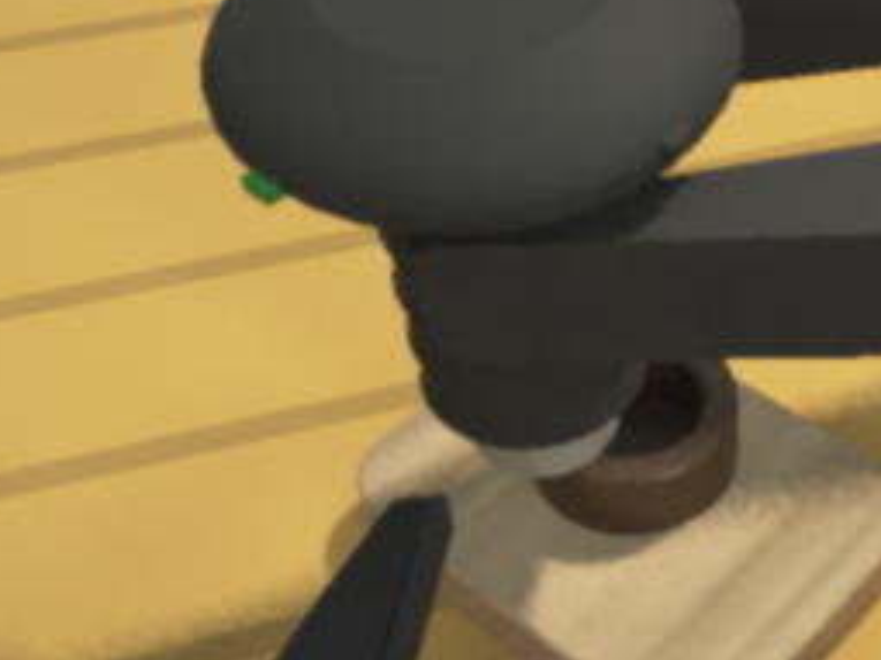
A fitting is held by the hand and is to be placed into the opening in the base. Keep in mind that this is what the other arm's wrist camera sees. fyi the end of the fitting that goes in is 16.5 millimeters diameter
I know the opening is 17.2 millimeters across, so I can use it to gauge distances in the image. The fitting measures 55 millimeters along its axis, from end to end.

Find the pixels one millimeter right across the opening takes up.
8.4

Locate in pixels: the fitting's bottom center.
(543, 421)

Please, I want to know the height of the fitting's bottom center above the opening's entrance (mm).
8 mm

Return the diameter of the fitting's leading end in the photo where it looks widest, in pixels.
143 px

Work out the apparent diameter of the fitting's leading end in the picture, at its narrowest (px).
106 px

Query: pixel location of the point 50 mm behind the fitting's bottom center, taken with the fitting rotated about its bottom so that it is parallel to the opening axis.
(473, 23)

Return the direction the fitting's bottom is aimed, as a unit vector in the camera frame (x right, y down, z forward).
[-0.02, 0.62, 0.78]

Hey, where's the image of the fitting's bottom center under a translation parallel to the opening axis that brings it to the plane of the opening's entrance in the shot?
(551, 465)

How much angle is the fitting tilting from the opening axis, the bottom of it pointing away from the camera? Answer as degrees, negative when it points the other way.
0.0

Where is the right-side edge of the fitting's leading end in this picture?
(614, 412)

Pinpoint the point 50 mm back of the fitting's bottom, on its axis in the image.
(473, 23)

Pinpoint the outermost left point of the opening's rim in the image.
(557, 405)

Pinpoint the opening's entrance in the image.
(629, 396)

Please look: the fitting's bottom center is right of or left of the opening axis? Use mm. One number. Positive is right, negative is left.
-10

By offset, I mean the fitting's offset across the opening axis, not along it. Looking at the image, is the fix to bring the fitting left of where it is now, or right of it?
The fix is to bring it right.

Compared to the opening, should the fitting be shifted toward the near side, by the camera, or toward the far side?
Toward the far side, 9 mm.

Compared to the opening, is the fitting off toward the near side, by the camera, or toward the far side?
Toward the near side, 9 mm.

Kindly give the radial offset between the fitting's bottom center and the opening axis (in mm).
13 mm
